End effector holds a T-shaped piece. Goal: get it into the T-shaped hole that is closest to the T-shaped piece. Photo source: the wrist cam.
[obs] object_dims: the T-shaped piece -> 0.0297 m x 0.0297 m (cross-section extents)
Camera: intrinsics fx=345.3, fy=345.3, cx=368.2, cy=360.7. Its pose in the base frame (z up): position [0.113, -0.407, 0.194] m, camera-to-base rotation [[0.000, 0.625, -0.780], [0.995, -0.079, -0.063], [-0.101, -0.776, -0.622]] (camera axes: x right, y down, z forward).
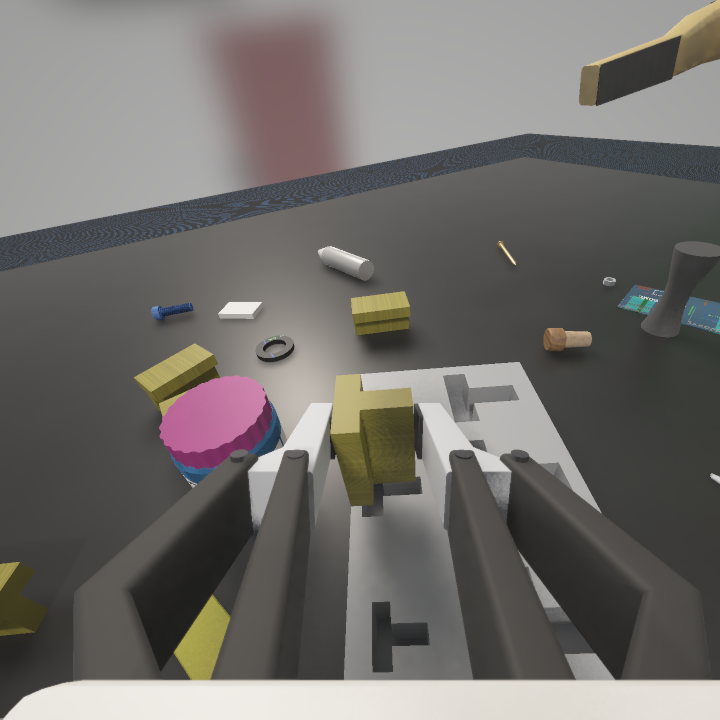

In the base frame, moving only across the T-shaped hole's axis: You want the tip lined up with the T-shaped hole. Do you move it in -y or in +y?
+y
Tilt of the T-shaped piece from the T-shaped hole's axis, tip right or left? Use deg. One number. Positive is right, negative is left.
0.3
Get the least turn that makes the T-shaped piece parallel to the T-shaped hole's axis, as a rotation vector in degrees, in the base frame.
[0, -2, 0]
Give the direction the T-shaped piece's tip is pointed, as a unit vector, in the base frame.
[-0.03, 0.00, -1.00]
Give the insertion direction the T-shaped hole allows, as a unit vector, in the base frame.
[0.00, 0.00, -1.00]
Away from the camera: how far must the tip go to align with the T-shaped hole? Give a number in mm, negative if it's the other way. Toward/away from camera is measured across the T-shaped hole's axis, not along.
2
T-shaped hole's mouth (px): [391, 486]
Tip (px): [383, 474]
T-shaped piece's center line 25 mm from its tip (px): [378, 442]
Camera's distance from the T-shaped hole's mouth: 18.6 cm
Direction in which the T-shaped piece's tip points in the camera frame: [0.11, 0.76, 0.65]
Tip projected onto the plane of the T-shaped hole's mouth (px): [385, 492]
